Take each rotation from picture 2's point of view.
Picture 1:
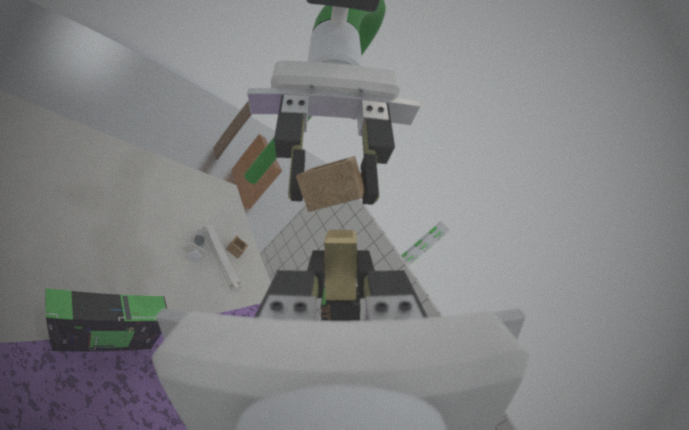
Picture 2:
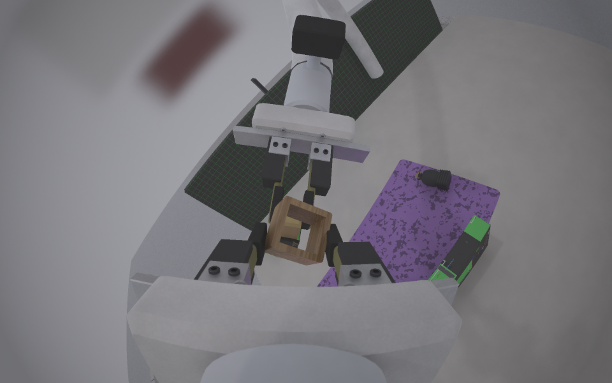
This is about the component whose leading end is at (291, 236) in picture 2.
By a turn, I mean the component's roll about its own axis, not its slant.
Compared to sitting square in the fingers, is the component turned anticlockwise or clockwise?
clockwise

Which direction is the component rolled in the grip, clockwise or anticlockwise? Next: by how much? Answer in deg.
14° clockwise

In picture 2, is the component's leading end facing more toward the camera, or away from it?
away
